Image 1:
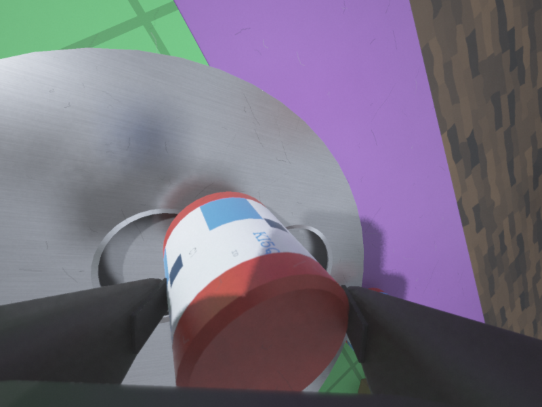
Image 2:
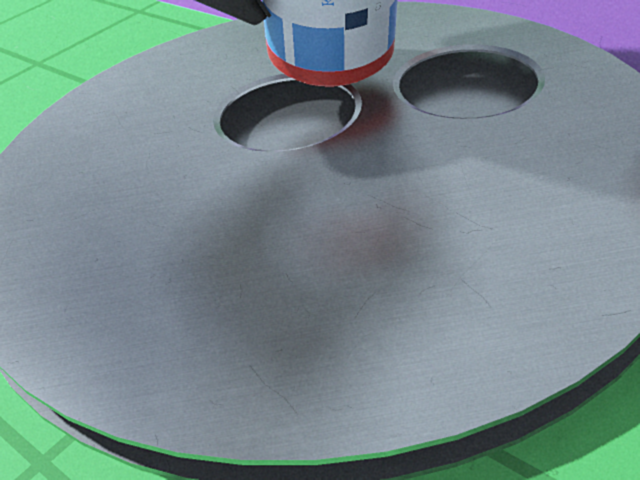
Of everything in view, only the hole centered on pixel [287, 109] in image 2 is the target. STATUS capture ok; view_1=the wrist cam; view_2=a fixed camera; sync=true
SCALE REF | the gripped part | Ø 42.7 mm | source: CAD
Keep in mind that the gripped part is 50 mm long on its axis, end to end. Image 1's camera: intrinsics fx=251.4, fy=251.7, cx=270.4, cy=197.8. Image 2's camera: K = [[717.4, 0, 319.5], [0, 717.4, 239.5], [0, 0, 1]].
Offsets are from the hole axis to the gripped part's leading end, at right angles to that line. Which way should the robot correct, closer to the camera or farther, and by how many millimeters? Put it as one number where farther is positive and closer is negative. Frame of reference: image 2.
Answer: -17 mm
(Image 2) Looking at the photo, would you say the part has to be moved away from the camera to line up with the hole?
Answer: No
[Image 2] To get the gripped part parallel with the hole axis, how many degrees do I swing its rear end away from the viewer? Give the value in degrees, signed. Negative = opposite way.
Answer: 10.6
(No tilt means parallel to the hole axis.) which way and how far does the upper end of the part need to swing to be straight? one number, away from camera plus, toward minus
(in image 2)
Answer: +10.6°
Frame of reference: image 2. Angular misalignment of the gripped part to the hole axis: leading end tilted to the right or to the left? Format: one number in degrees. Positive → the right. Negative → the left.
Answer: -4.0
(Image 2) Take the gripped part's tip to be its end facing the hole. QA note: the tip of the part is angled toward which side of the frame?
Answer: Left
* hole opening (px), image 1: [164, 268]
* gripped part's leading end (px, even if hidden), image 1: [222, 240]
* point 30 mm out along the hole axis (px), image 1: [167, 313]
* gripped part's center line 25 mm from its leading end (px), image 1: [242, 283]
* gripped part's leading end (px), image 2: [330, 49]
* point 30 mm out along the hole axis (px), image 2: [272, 22]
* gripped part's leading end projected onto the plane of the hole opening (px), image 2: [333, 76]
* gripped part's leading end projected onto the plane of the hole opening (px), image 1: [216, 232]
